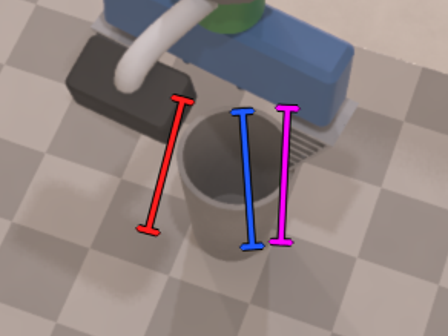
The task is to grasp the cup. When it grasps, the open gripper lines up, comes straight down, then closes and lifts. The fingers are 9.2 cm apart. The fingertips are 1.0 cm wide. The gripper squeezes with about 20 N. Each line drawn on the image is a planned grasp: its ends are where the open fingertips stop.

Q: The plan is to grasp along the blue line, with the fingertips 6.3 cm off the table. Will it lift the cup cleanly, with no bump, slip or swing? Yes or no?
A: Yes
